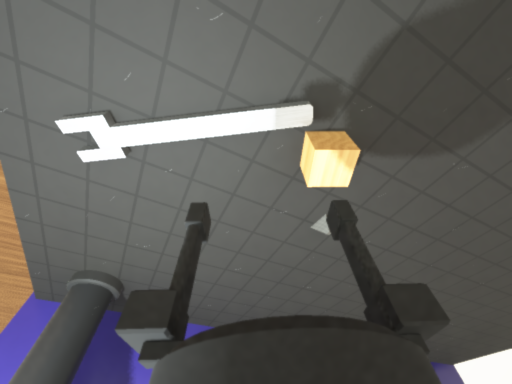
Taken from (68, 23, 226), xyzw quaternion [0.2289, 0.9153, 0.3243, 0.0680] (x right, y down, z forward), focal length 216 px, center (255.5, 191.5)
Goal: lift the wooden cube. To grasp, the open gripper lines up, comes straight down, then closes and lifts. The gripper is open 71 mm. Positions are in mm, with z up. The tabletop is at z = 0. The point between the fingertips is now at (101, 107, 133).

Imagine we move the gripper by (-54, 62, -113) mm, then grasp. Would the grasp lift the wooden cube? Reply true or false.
true

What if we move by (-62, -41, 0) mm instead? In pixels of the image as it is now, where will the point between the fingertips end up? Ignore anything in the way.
(363, 97)

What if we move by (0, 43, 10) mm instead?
(297, 262)

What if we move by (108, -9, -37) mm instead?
(146, 219)

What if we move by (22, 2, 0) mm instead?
(239, 226)
